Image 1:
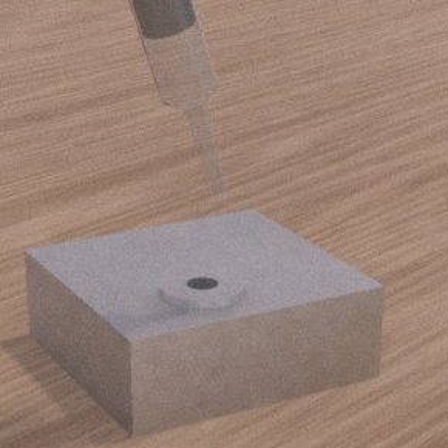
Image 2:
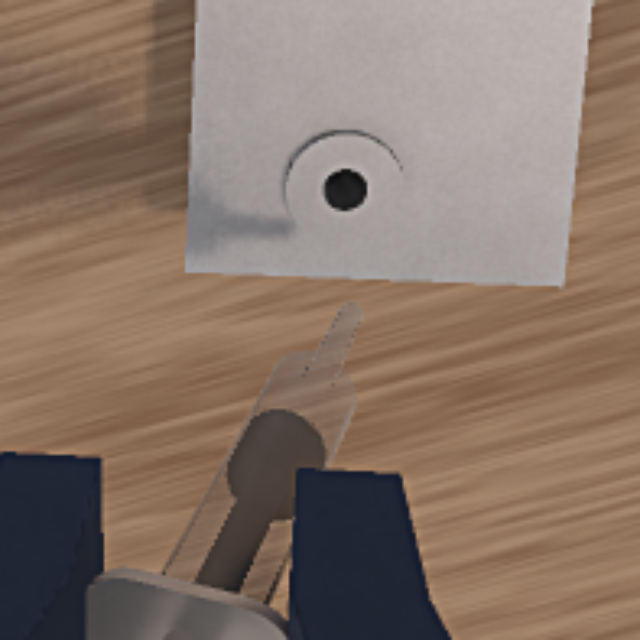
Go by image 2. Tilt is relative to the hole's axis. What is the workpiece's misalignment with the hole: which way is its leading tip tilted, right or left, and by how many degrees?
Right, 17 degrees

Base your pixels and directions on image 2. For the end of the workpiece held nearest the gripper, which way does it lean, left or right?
left

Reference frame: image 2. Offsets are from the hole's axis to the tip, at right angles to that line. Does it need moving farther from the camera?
No.

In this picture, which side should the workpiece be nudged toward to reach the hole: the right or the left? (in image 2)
It should be nudged toward the right.

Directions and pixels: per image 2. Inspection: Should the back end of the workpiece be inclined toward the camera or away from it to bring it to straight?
The back end should be inclined 4° away from the camera.

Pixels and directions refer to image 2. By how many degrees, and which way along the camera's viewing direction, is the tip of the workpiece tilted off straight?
4° away from the camera
